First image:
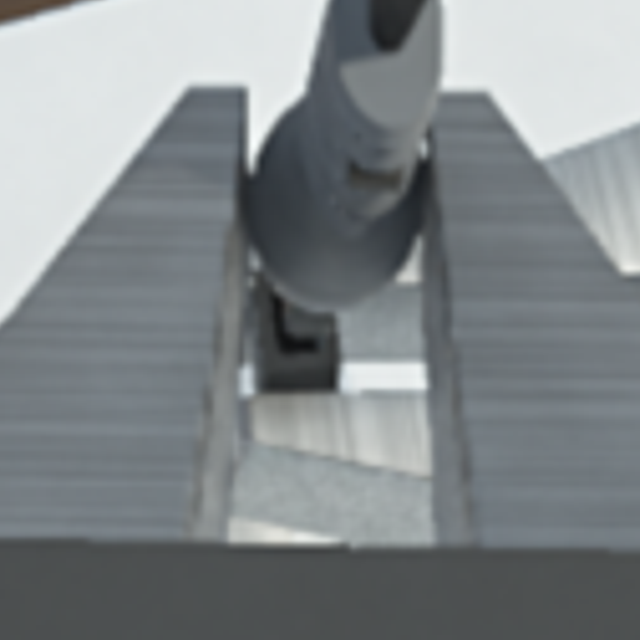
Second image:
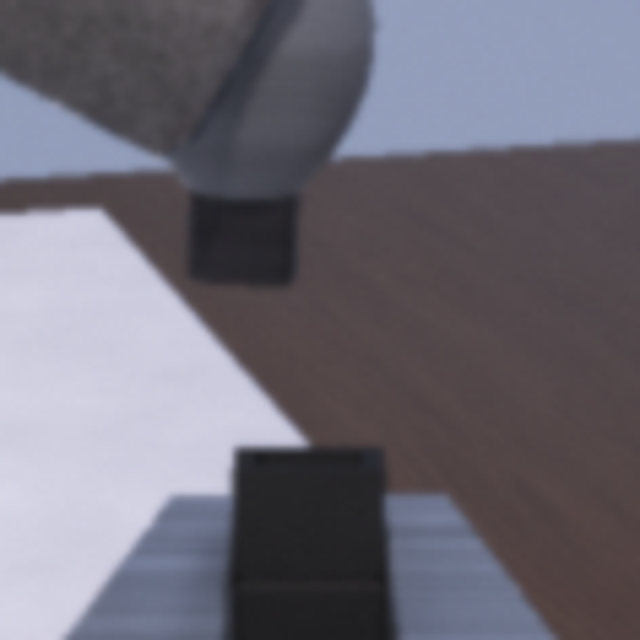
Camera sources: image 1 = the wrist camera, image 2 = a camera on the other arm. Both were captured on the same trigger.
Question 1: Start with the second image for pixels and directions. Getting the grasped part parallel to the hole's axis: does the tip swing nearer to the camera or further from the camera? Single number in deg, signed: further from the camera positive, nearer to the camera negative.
-7
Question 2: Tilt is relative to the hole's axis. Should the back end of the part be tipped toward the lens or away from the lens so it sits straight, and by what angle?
Away from the lens, 7°
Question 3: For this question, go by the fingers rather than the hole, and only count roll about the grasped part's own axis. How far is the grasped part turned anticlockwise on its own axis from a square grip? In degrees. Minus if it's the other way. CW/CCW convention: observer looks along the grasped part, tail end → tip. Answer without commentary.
0
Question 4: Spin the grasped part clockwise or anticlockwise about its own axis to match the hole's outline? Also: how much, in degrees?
9° anticlockwise
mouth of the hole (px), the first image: [296, 315]
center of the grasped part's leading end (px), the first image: [306, 298]
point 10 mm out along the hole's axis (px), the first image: [298, 262]
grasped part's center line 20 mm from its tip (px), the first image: [346, 165]
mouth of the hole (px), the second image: [309, 458]
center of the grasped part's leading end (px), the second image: [243, 278]
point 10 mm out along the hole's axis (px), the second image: [309, 306]
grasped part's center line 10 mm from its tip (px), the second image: [246, 123]
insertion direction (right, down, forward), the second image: [0.00, 0.98, 0.21]
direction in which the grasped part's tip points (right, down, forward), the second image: [-0.03, 0.94, 0.33]
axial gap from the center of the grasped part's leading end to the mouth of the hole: 11.8 mm
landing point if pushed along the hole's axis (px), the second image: [244, 458]
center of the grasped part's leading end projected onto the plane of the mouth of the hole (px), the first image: [304, 360]
